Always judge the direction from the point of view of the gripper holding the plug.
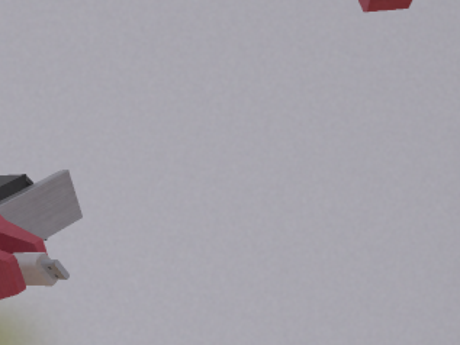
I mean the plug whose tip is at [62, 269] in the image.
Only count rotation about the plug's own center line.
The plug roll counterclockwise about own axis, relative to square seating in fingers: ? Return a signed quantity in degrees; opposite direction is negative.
-21

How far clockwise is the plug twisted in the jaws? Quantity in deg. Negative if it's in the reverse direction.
+21

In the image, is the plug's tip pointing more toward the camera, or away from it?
toward
